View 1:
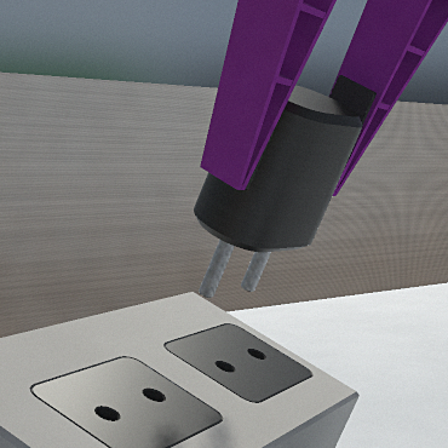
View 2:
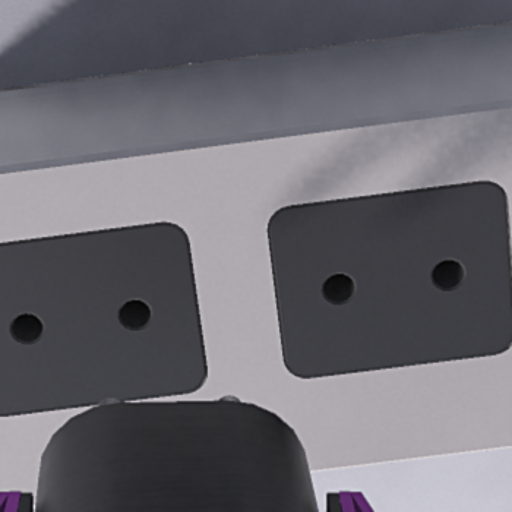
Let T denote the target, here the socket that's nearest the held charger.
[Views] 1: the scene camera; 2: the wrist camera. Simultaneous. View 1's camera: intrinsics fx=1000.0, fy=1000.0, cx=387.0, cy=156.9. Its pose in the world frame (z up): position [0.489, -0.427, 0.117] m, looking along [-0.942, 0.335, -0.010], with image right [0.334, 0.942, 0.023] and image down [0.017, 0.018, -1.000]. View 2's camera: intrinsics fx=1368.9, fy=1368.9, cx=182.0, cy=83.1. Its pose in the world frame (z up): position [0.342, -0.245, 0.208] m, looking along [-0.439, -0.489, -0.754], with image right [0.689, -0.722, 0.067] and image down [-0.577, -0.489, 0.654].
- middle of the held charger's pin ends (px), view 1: [226, 291]
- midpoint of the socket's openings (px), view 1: [241, 360]
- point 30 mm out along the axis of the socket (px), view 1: [282, 269]
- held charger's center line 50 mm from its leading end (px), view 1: [296, 127]
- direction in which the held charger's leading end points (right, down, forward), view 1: [-0.40, 0.90, 0.18]
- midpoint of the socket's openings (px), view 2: [81, 321]
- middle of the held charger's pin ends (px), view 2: [169, 407]
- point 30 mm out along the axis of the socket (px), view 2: [69, 410]
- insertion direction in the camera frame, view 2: [-0.01, -0.29, 0.96]
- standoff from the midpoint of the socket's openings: 21.2 mm
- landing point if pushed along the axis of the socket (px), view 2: [168, 344]
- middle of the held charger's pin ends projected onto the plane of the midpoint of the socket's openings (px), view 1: [197, 358]

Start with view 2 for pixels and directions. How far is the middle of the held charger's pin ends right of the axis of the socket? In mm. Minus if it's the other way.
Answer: 15.5

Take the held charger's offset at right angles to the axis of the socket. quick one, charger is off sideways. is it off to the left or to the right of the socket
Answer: to the right

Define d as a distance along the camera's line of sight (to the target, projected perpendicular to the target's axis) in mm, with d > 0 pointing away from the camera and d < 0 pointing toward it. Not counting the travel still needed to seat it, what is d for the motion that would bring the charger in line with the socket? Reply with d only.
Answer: -3.6

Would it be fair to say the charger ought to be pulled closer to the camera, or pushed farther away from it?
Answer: pulled

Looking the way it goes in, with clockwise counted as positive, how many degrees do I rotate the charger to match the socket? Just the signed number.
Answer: -8

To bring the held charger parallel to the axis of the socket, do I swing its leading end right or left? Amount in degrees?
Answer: right, 1°

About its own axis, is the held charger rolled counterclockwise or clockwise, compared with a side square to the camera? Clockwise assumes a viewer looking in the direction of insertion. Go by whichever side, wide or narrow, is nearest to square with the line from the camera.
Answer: clockwise

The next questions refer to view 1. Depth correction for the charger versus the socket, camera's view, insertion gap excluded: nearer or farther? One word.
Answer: farther

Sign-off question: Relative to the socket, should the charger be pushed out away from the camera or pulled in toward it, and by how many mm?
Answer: Out away from the camera, 10.9 mm
